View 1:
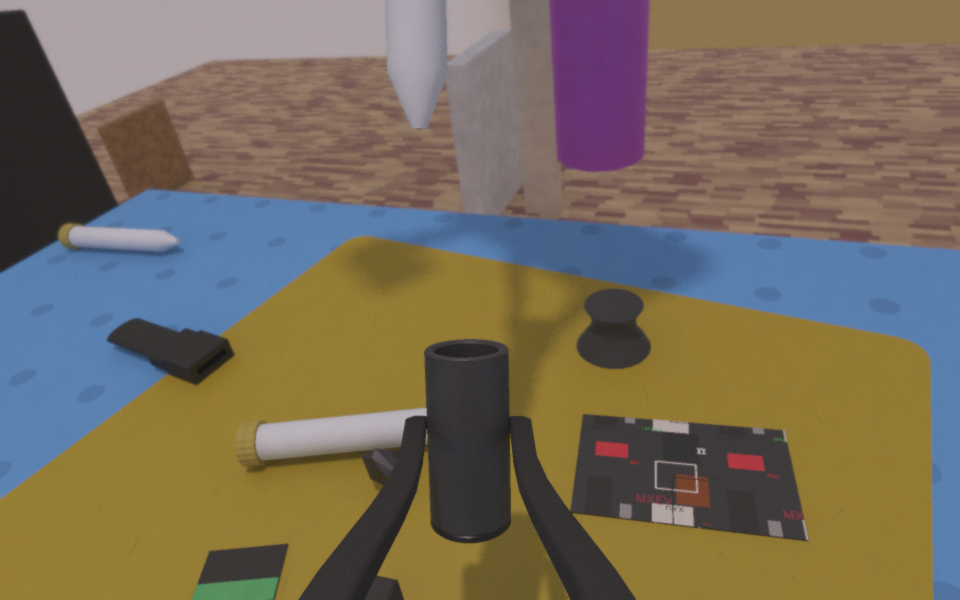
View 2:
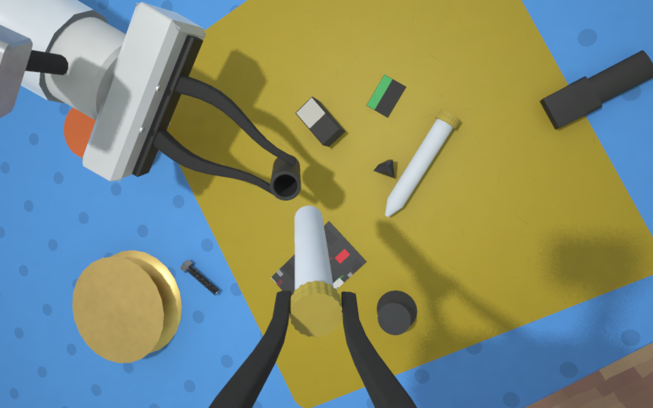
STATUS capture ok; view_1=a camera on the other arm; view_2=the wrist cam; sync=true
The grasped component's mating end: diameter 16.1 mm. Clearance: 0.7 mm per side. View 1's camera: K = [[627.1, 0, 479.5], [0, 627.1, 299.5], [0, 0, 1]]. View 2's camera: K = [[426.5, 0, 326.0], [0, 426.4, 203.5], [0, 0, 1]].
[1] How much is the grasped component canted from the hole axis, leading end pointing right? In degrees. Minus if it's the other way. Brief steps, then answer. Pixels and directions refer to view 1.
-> Leading end at [419, 129]
30 mm back along its center line: [416, 11]
If it were straight, that would be at [414, 11]
The difference has a component of 1.2 px right
At about 3.82 px/mm, that's 1.2 / 3.82 = 0.3 mm
Its rear end leans asin(0.3 / 30) = 1° that way, so its leading end points left
=> -1
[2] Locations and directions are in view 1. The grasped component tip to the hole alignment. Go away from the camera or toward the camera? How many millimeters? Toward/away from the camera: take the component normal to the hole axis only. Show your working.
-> View 1: leading end at [419, 129], hole at [466, 348]
View 2: leading end at [307, 209], hole at [285, 186]
Let g be the gap along the axis, d the offset away from view 1's camera, and s the offset to the right in view 1
s ≈ -10.8 mm
In view 1 it looks 59.6 mm out along the axis: 0.97 g + 0.24 d + 0.01 s = 59.6
In view 2 it looks 14.1 mm across the axis (right is positive): 0.93 d - 0.36 s = 14.1
Solving: g = 58.8 mm, d = 11.0 mm
=> Toward, 11.0 mm
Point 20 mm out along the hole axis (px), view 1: [464, 274]
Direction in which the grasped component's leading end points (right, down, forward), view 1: [0.01, 0.99, 0.16]
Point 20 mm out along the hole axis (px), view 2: [285, 195]
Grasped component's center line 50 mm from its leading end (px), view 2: [310, 247]
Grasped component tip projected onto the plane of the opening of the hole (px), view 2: [305, 179]
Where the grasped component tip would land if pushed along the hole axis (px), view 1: [427, 340]
